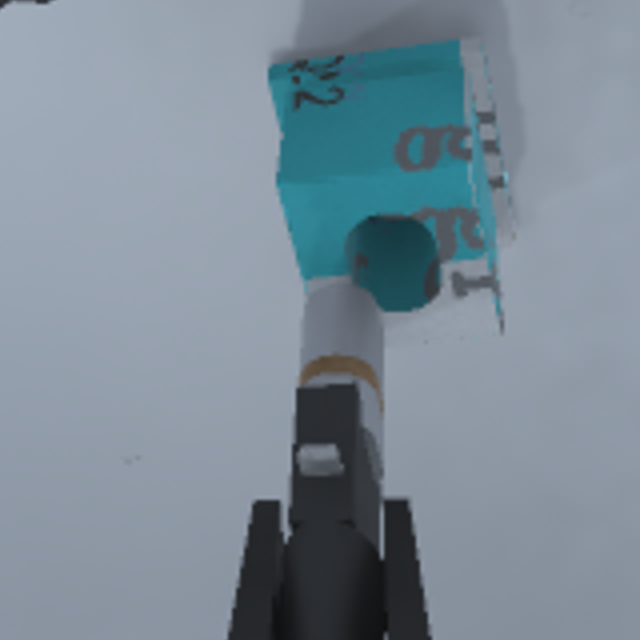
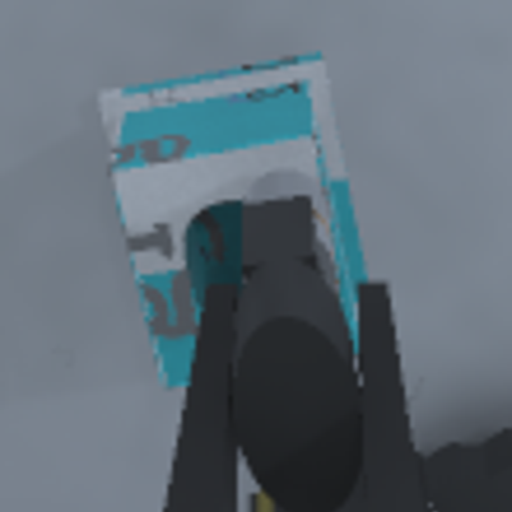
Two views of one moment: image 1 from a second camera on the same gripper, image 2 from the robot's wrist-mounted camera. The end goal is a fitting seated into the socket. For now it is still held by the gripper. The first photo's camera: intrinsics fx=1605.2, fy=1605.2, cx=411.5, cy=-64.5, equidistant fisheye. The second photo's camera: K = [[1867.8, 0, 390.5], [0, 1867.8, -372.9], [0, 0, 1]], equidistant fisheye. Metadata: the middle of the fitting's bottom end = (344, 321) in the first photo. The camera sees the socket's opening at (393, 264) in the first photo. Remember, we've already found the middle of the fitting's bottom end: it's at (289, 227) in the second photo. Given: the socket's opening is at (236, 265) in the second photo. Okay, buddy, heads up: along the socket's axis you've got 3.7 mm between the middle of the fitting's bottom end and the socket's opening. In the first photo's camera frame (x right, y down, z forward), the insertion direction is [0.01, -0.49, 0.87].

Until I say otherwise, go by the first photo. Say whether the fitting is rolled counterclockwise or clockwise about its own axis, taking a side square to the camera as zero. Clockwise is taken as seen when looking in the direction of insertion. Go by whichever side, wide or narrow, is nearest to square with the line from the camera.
Counterclockwise
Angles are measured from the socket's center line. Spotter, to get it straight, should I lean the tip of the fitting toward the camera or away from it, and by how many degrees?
Away from the camera, 4°
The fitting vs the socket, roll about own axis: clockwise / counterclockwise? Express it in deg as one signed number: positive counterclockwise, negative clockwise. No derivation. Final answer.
-2
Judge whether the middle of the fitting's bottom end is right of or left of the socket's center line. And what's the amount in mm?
5.4 mm left
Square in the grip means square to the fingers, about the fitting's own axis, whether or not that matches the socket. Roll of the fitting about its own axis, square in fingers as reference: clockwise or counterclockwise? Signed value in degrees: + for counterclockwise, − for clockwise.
7
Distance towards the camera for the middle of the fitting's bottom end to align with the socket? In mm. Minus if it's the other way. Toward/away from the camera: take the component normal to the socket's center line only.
6.0
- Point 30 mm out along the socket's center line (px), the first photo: (389, 456)
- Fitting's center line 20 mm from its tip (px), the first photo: (339, 455)
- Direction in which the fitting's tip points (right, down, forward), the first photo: [0.00, -0.54, 0.84]
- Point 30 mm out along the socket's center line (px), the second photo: (236, 390)
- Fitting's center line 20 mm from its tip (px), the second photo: (292, 293)
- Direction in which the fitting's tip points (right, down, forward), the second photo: [-0.07, 0.00, 1.00]
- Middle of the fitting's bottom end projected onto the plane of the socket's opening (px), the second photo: (288, 215)
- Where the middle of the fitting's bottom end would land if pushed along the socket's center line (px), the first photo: (346, 300)
